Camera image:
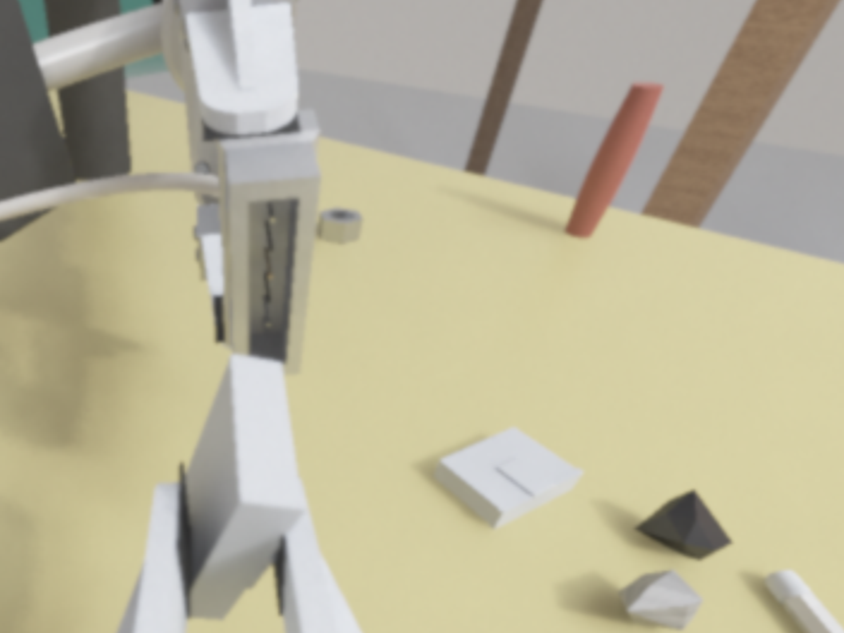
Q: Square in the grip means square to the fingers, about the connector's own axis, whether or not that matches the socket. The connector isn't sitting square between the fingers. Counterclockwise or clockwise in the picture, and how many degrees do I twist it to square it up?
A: Counterclockwise, 18°
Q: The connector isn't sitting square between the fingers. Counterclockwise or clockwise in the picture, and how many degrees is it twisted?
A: Clockwise, 18°
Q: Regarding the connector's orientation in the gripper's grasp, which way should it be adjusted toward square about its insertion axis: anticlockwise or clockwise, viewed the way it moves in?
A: Anticlockwise
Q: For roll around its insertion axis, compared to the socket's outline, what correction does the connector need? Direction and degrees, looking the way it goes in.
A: Counterclockwise 18°
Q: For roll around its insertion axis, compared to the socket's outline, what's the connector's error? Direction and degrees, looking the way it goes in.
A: Clockwise 18°
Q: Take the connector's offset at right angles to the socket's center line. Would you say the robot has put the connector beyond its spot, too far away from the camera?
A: Yes
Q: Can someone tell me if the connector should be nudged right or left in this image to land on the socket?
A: It should be nudged right.
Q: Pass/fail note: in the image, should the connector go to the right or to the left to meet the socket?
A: To the right
